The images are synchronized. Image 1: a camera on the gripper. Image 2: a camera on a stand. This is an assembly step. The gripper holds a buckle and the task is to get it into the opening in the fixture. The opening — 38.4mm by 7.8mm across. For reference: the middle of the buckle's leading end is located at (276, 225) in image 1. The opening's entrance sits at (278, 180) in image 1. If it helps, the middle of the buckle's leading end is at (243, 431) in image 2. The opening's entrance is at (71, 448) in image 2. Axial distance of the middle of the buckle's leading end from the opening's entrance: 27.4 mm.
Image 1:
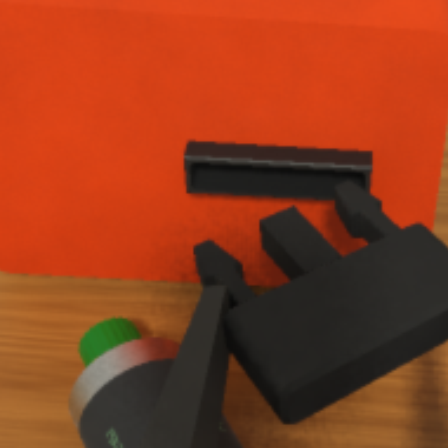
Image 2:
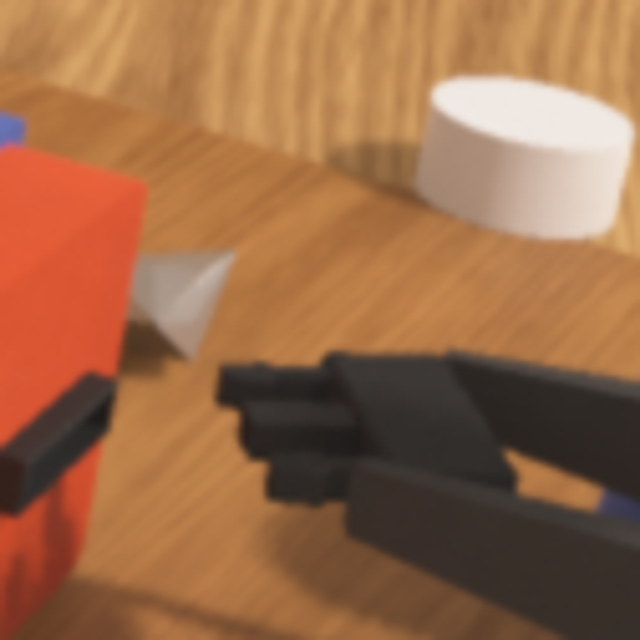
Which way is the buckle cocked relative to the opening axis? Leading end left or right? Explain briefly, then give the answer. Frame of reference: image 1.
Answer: Leading end at (276, 225)
30 mm back along its center line: (364, 321)
If it were straight, that would be at (259, 346)
The difference has a component of 101.1 px right
At about 5.98 px/mm, that's 101.1 / 5.98 = 16.9 mm
Its tail end leans asin(16.9 / 30) = 34° that way, so its leading end points left
So: left

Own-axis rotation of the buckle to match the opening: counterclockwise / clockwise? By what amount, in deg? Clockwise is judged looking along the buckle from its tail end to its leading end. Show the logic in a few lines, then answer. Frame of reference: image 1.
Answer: Across its leading end, its midline runs from (194, 260) to (351, 193)
Matched to the opening, that would run from (194, 255) to (351, 197)
So it's rolled about 4° counterclockwise
So: clockwise, 4 deg

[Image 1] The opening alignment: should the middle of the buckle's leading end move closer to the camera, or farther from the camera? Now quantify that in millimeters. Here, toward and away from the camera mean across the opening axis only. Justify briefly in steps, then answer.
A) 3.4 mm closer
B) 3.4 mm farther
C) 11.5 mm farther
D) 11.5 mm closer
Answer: Image 1: leading end at (276, 225), opening at (278, 180)
Image 2: leading end at (243, 431), opening at (71, 448)
Let g be the gap along the axis, d the offset away from image 1's camera, and s the offset to the right in image 1
s ≈ 0.9 mm
In image 1 it looks 8.4 mm out along the axis: 0.63 g + 0.77 d = 8.4
In image 2 it looks 25.5 mm out along the axis: 0.96 g + 0.09 d + 0.26 s = 25.5
Solving: g = 27.4 mm, d = -11.5 mm
So: C
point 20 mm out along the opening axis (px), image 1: (269, 242)
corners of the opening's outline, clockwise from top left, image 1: (189, 162), (366, 172), (364, 199), (191, 189)
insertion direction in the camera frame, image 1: [0.00, -0.62, 0.78]
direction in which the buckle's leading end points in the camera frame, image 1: [-0.57, -0.51, 0.64]
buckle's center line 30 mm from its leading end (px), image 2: (422, 434)
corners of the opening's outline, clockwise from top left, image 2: (30, 467), (116, 389), (109, 430), (23, 510)
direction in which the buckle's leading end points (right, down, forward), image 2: [-0.99, -0.03, -0.11]
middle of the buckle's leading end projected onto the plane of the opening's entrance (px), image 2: (86, 381)
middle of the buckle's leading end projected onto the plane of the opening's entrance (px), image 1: (288, 140)
